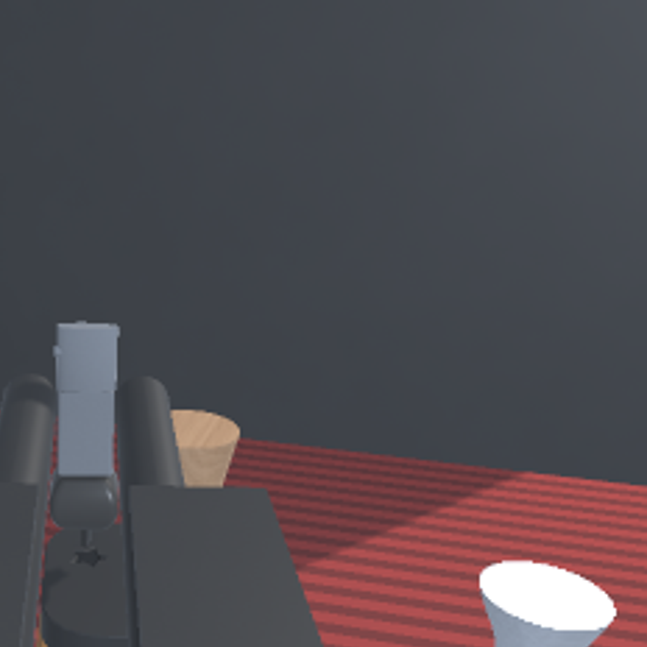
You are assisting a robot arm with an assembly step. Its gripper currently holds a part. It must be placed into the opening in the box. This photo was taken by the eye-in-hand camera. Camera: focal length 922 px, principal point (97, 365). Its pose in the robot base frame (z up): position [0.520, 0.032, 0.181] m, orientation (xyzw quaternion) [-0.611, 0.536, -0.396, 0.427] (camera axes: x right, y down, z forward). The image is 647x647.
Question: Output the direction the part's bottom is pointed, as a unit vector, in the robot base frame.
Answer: [0.04, 0.00, -1.00]
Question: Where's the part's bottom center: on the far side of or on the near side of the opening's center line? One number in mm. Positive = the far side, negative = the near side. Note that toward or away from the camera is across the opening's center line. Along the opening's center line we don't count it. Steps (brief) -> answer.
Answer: Bottom at (83, 542), opening at (88, 556)
Gap along the axis ≈ 5.0 mm
Pushed straight in, it lands at (82, 563)
Its miss has a component of 6.8 px to the near side
Scale that way ≈ 2.42 px/mm
Offset = 6.8 / 2.42 = 2.8 mm
Answer: -2.8
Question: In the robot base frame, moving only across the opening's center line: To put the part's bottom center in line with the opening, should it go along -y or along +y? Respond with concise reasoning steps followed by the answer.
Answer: Move right ≈ 1.2 mm, along [0.11, -0.99, 0.00]
Move to the far side ≈ 2.8 mm, along [0.99, 0.11, 0.00]
y: 1.2 × -0.99 + 2.8 × 0.11 = -0.9 mm
Answer: -y
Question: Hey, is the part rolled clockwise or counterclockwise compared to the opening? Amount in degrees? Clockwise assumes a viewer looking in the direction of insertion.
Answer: Hard to tell from this view: somewhere between 20° clockwise and 23° counterclockwise. A closer look or another angle would help.
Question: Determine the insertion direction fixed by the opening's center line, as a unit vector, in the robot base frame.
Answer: [0.00, 0.00, -1.00]
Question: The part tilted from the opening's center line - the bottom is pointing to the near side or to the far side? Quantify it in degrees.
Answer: 2° to the far side
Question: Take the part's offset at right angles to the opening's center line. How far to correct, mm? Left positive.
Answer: -1.2 mm
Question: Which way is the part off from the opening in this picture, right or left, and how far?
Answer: Left, 1.2 mm
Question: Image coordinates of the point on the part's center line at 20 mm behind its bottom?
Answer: (84, 457)
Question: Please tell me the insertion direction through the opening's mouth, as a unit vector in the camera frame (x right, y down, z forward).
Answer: [-0.03, 0.95, 0.32]
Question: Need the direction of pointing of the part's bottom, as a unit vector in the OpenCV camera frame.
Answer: [-0.02, 0.93, 0.36]
